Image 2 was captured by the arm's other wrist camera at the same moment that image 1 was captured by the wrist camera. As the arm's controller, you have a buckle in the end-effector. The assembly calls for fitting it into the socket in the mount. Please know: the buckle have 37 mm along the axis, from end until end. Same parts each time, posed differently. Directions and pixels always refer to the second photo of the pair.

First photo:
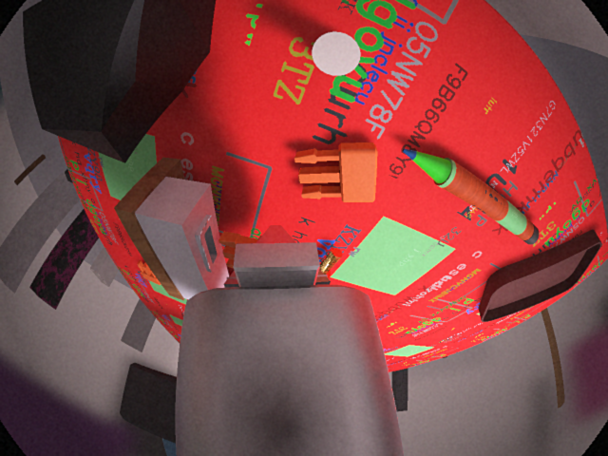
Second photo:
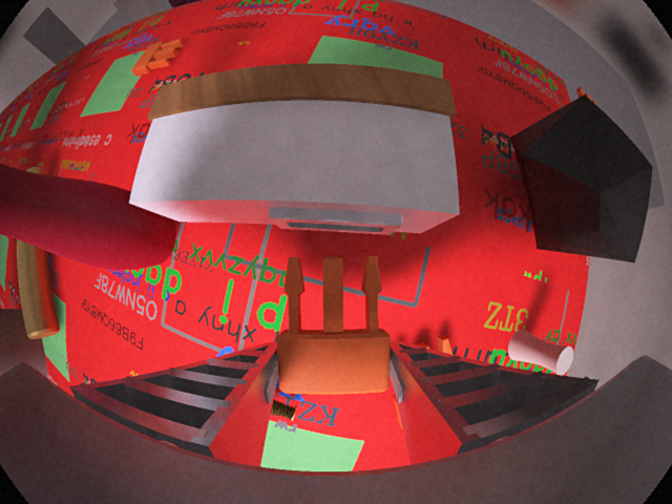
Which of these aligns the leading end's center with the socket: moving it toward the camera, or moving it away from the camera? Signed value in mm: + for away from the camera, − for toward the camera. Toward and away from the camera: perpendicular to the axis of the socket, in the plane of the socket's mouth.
0.1
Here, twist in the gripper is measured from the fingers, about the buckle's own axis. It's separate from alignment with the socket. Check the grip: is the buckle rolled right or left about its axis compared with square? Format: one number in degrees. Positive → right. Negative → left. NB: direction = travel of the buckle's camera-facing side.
0
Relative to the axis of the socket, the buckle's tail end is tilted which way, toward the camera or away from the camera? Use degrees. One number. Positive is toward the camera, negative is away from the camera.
3
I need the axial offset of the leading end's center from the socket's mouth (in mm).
8.5

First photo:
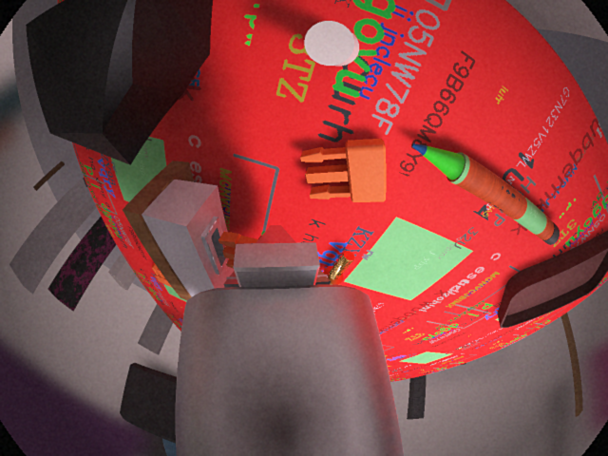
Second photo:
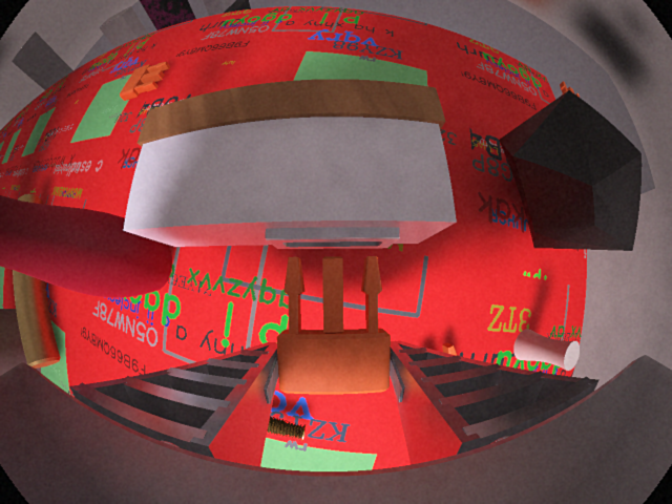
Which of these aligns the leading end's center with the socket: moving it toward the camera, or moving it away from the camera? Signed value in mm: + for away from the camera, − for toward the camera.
0.0
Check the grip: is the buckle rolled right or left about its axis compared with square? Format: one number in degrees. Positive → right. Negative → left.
0
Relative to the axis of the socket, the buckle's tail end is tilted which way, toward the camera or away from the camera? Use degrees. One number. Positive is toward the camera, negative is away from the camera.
0
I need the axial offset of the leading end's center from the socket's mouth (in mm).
3.8

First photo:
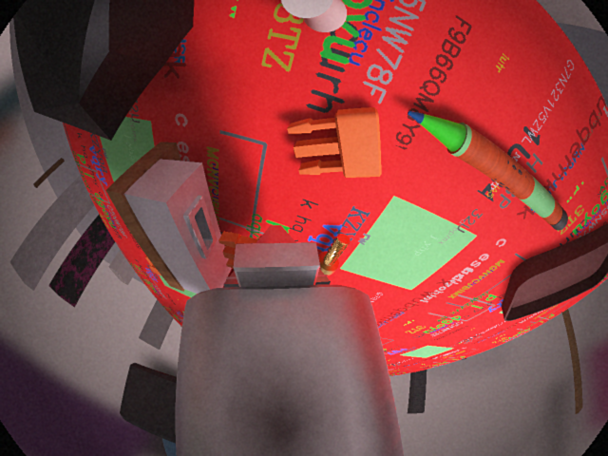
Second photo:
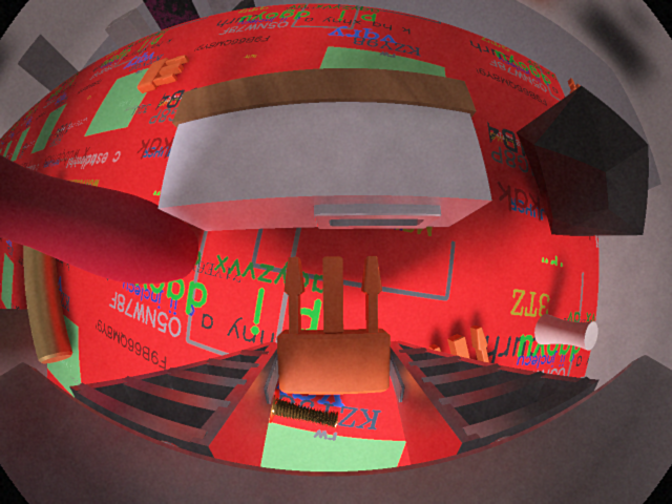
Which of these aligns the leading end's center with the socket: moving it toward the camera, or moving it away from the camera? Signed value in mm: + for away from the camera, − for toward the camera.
1.5
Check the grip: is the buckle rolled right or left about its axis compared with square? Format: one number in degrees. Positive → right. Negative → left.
0
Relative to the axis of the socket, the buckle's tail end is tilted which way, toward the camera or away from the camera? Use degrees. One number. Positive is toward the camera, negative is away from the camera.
0
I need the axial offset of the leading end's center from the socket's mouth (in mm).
10.0

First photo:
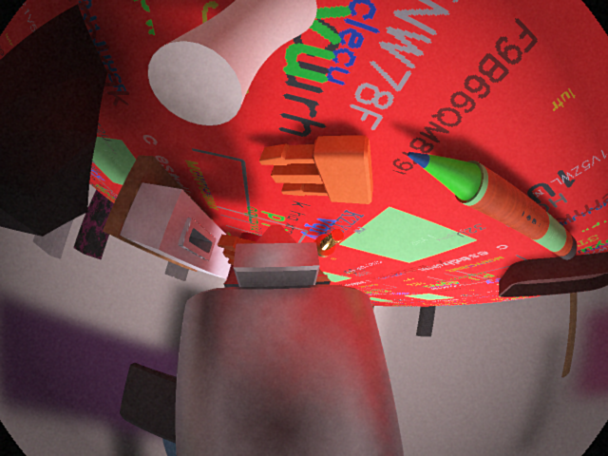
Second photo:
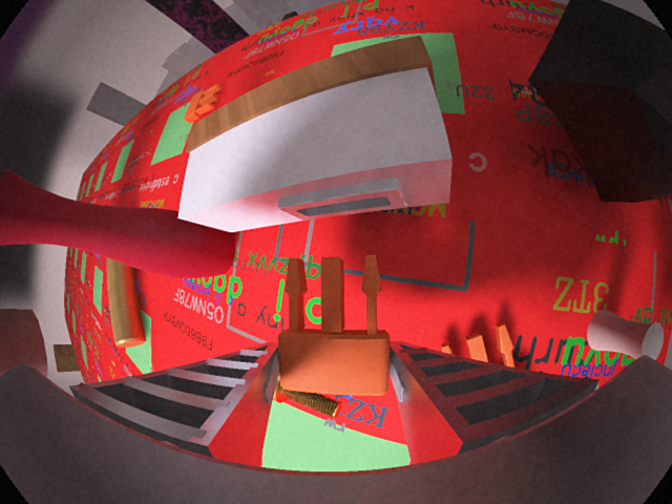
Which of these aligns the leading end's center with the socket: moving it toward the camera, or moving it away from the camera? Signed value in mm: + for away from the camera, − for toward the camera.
-0.8
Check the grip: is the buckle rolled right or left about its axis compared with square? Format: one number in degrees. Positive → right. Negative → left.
-11
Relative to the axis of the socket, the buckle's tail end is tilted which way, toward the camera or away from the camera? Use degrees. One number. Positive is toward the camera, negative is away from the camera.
0
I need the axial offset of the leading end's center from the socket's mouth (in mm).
14.1
